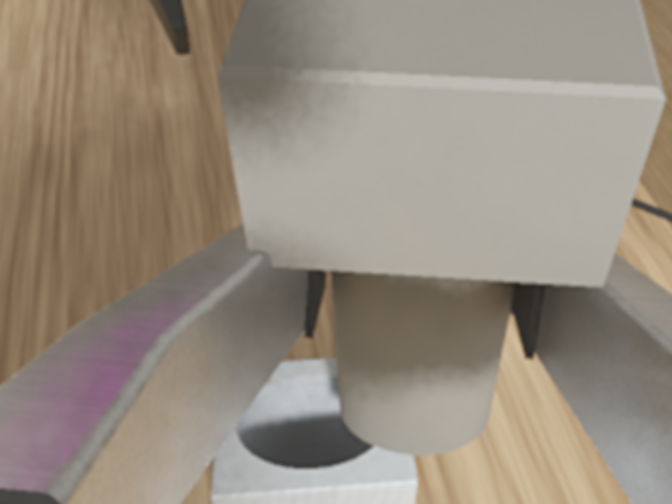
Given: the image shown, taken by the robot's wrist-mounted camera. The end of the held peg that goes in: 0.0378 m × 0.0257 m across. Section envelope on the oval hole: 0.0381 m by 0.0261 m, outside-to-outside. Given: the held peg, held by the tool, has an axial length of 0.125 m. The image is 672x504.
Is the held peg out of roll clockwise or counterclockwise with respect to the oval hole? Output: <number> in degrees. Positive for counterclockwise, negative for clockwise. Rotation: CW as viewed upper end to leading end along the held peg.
-9.8
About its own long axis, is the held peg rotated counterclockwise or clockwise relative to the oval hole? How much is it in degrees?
clockwise, 9.8°
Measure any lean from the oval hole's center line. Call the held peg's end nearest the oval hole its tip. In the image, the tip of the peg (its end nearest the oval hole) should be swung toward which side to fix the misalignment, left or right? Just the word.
left
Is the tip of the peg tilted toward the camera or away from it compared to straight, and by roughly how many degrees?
Away from the camera, 2.1°
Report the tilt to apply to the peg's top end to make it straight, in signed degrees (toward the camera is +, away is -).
-2.1°
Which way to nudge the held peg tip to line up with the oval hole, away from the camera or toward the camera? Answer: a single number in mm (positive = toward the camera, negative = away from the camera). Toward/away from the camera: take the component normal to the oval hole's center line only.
3.8
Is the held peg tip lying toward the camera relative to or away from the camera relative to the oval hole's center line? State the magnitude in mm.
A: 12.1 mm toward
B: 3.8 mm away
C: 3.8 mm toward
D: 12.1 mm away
B
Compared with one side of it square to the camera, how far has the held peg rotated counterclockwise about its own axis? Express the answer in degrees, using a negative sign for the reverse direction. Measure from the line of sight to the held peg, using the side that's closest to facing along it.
0.8
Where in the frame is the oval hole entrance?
(312, 420)
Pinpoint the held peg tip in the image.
(414, 406)
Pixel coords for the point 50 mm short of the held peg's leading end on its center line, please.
(422, 286)
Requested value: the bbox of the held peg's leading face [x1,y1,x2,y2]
[339, 361, 488, 455]
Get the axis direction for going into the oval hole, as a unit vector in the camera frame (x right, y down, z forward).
[-0.05, 0.72, 0.69]
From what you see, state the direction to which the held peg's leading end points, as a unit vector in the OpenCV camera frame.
[0.00, 0.69, 0.72]
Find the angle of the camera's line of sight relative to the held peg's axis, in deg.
28.7°
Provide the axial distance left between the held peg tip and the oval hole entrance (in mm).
2.6 mm
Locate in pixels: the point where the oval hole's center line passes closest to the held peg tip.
(312, 414)
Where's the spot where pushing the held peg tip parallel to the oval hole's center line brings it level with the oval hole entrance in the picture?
(413, 412)
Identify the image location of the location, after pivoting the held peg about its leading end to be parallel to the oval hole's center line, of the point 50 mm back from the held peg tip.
(431, 279)
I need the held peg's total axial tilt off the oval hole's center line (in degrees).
3.1°
